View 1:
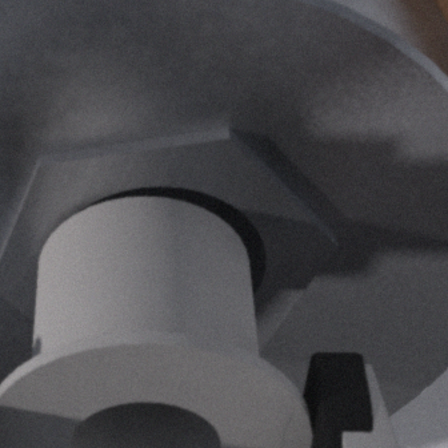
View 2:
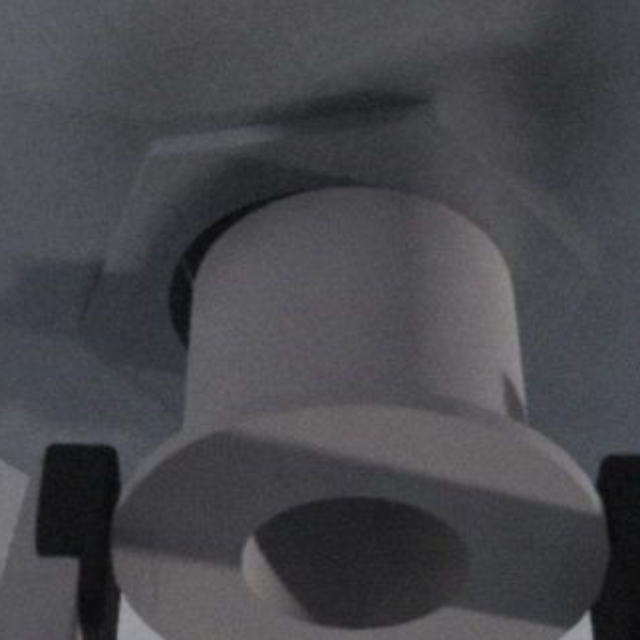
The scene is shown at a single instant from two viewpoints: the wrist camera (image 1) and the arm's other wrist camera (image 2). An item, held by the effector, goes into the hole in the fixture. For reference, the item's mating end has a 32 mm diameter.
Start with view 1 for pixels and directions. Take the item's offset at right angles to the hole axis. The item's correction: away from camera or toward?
Toward the camera.
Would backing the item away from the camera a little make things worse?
Yes
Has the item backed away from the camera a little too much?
Yes
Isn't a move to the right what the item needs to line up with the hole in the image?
Yes
